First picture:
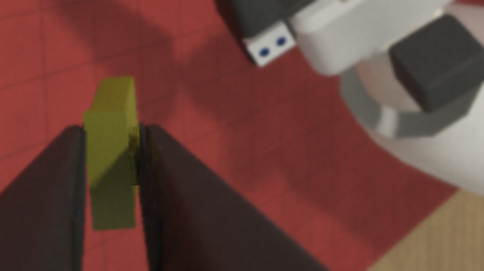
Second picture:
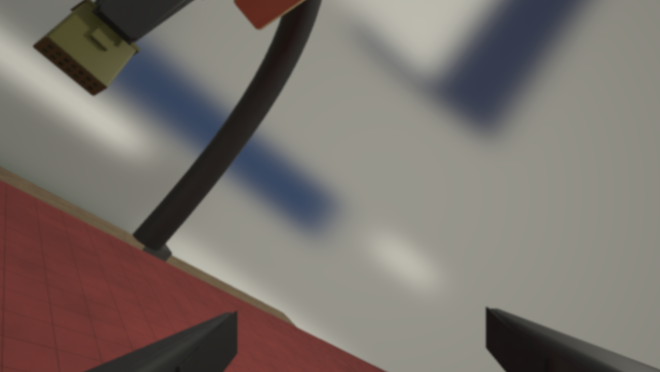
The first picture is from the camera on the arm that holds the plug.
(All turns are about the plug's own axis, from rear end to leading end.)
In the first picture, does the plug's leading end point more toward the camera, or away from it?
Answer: Away

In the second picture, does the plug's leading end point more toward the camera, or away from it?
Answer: Toward

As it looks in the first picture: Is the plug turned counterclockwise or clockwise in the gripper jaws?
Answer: Counterclockwise

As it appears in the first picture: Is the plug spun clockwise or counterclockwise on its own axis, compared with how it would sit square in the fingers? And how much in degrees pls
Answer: 5 degrees counterclockwise

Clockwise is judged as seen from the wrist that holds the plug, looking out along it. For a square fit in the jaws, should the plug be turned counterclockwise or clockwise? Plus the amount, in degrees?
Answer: 5 degrees clockwise
